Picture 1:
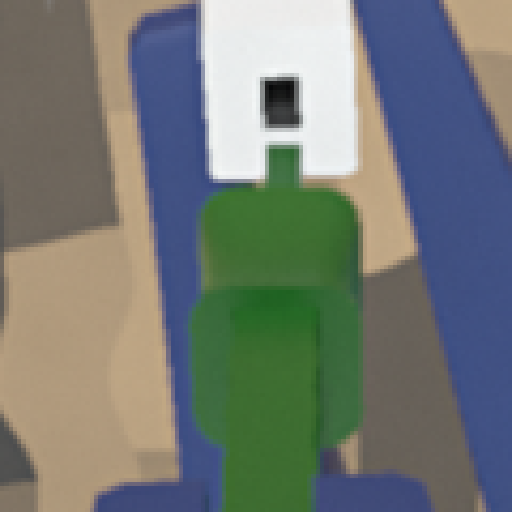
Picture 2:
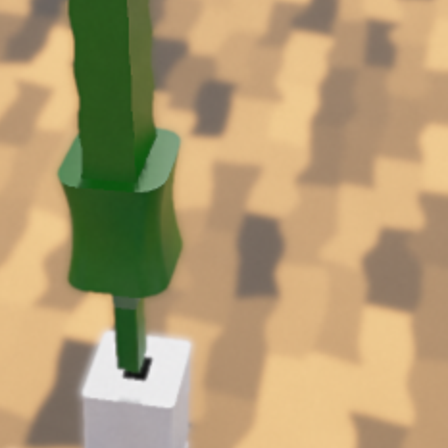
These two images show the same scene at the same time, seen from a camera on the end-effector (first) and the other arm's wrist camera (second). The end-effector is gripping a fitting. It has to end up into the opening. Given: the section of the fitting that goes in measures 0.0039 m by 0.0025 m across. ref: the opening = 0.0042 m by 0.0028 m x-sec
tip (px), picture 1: (284, 166)
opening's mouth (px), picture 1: (280, 103)
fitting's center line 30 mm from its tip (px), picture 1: (274, 422)
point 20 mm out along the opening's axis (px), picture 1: (284, 253)
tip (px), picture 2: (132, 359)
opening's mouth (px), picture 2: (137, 367)
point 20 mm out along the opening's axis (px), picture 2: (135, 212)
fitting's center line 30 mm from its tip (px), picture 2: (116, 102)
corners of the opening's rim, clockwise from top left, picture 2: (129, 354), (153, 357), (146, 381), (121, 378)
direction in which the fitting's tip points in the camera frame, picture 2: [0.04, 0.77, 0.64]
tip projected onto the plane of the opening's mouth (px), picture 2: (132, 385)
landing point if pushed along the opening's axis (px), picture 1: (283, 141)
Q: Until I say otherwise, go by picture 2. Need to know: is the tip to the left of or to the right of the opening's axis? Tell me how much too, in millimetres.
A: left, 0.6 mm
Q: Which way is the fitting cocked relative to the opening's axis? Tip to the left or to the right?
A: right
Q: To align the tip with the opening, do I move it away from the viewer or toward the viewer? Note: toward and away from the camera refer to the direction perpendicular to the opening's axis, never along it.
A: away
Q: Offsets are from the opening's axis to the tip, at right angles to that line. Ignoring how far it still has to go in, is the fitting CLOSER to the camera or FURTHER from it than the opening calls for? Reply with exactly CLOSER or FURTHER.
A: CLOSER
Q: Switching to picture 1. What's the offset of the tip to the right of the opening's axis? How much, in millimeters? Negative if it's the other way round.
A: +0.1
